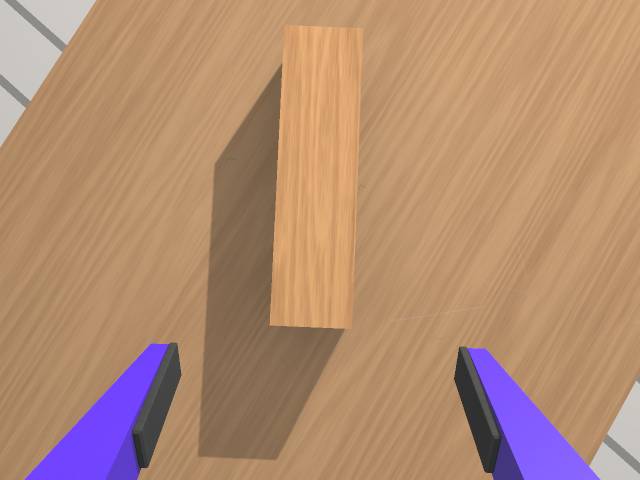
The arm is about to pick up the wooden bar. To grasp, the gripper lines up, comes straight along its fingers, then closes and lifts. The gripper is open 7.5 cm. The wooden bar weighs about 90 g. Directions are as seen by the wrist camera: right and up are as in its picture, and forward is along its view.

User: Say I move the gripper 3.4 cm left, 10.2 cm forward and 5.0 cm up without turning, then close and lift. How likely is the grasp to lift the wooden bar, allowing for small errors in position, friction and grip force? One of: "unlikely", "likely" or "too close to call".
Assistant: unlikely
